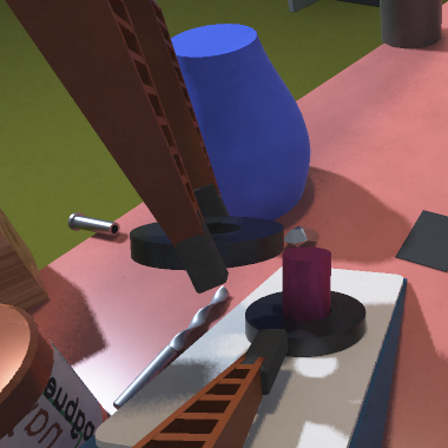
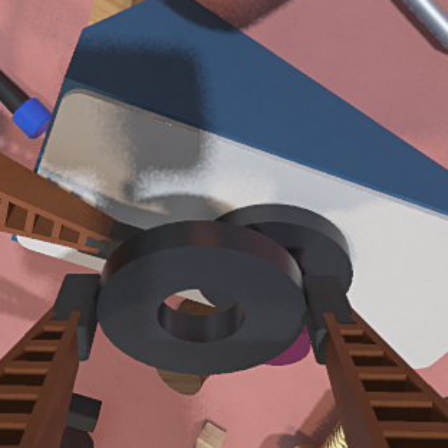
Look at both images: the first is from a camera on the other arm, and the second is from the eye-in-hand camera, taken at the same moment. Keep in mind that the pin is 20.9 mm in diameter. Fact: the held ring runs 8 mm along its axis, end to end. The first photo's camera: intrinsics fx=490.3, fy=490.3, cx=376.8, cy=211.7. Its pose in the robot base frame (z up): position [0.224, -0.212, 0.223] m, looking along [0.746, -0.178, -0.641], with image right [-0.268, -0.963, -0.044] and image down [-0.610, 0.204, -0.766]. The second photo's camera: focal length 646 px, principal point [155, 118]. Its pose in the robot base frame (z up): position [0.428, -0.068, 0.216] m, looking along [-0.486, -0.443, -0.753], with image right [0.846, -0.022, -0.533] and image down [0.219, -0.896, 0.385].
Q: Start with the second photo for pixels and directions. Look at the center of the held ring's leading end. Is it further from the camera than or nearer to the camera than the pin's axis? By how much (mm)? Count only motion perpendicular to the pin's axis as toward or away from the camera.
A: Nearer, 37.6 mm
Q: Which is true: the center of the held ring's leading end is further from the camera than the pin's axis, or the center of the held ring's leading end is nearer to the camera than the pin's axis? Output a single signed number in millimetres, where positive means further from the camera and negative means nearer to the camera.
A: -37.6
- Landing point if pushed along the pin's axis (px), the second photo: [201, 262]
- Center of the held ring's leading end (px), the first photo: [211, 250]
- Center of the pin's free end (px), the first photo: [307, 253]
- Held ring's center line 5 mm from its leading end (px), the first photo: [210, 237]
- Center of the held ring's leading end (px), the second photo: [200, 289]
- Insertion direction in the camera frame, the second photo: [0.10, -0.61, 0.78]
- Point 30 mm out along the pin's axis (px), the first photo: [307, 184]
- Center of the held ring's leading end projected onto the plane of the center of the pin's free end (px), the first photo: [211, 274]
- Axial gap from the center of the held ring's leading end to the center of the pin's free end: 8.9 mm
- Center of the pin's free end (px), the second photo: [275, 346]
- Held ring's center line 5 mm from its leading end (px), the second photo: [200, 305]
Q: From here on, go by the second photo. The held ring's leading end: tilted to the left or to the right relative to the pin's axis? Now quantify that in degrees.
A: Left, 3.2 degrees
